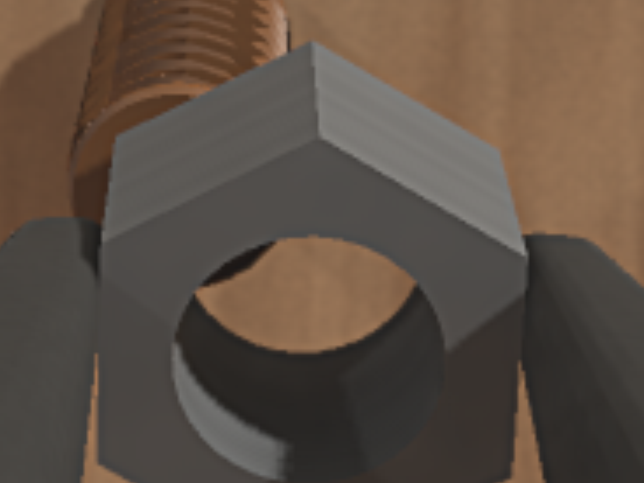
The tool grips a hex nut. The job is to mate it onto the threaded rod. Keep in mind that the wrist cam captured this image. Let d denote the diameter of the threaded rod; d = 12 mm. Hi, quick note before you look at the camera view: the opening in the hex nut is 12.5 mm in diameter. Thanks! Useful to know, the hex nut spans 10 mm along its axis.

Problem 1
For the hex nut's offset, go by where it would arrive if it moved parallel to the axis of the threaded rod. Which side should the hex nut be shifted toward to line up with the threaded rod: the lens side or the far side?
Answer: the lens side
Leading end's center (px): (302, 241)
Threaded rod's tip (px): (178, 192)
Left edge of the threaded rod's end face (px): (67, 186)
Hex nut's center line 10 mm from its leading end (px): (309, 359)
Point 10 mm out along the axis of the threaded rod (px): (166, 302)
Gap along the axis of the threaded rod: 0.002 m
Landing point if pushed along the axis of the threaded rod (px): (302, 223)
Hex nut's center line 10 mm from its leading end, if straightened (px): (304, 359)
